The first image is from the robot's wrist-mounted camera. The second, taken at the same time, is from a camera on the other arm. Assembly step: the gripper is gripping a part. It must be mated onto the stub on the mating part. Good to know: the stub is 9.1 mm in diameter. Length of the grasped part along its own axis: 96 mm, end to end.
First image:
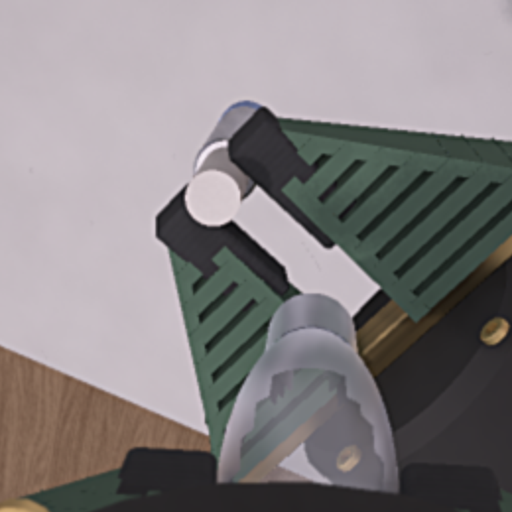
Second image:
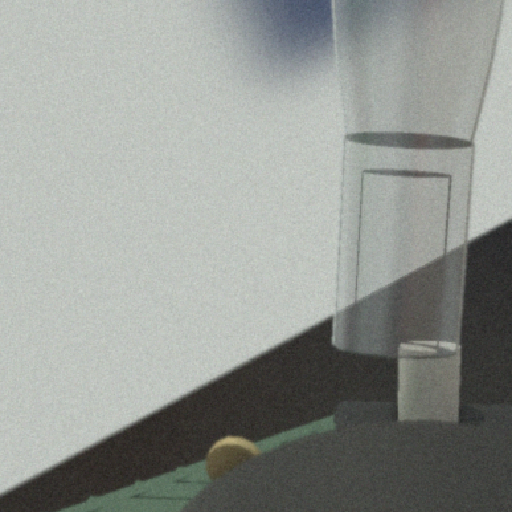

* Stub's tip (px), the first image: (213, 198)
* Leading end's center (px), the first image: (311, 334)
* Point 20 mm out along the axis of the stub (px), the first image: (199, 225)
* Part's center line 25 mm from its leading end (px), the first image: (310, 377)
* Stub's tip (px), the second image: (429, 345)
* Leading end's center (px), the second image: (395, 349)
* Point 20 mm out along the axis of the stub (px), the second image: (433, 207)
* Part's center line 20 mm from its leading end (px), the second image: (407, 167)
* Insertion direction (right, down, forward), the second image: [-0.01, 0.97, 0.22]
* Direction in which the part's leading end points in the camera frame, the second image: [-0.06, 0.98, 0.19]
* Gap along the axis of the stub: 4 mm
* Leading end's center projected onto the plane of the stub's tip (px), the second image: (394, 385)
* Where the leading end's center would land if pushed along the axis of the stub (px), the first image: (312, 327)
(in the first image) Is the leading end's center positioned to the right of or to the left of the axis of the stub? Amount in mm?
17 mm right
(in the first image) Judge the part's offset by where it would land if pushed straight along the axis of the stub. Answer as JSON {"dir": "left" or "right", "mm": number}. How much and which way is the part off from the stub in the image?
{"dir": "right", "mm": 17}
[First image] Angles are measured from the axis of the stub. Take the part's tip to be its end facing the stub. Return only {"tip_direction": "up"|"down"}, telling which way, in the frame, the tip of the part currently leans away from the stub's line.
{"tip_direction": "down"}
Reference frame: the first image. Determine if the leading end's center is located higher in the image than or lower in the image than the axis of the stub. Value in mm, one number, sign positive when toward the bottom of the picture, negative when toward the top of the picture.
22
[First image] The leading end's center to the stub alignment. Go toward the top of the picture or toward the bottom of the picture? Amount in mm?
22 mm up
